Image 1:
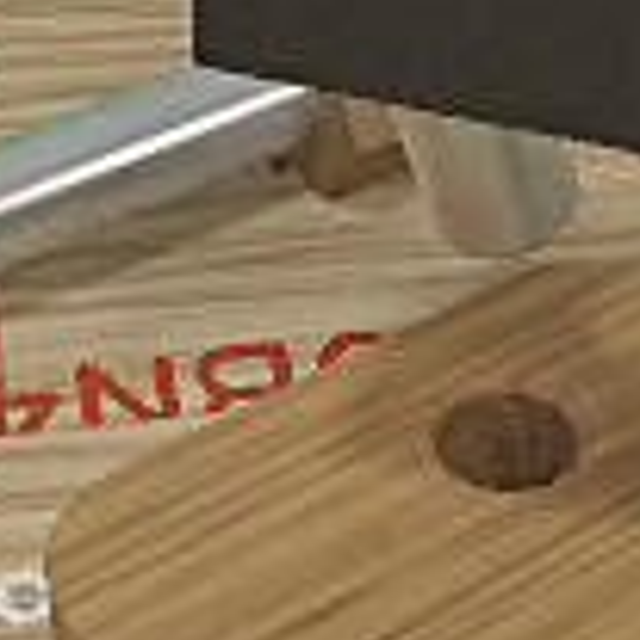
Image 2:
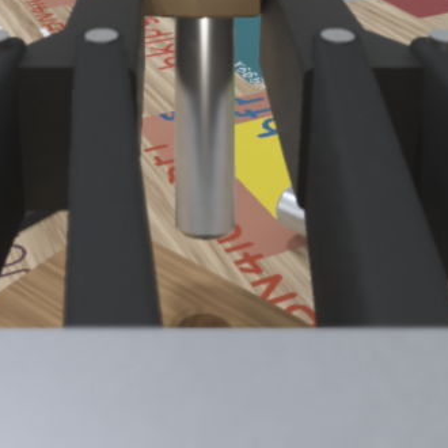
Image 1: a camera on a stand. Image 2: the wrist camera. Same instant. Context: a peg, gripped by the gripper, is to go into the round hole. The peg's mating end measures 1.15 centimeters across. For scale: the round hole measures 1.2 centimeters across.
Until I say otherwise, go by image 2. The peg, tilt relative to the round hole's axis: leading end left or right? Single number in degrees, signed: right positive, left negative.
1.3
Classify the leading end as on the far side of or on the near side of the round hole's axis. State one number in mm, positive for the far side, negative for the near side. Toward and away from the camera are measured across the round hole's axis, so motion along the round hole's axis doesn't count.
0.7
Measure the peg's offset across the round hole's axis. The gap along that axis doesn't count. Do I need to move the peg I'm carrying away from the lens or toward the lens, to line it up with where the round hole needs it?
I need to move it toward the lens.
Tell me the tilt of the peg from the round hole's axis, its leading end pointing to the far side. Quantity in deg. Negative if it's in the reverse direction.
-18.5
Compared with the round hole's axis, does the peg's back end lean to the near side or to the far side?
far side
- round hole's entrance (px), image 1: x=506, y=431
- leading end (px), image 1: x=512, y=223
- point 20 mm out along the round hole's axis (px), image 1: x=520, y=246
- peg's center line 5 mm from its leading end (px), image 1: x=495, y=171
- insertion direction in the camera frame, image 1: [-0.01, 0.66, 0.75]
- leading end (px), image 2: x=205, y=232
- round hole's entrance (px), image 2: x=204, y=330
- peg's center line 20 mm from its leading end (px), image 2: x=204, y=127
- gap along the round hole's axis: 22.3 mm
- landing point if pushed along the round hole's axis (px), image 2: x=203, y=327
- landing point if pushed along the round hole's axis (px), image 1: x=497, y=431
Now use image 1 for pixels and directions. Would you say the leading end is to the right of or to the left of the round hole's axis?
left
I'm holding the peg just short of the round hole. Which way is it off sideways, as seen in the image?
Left.
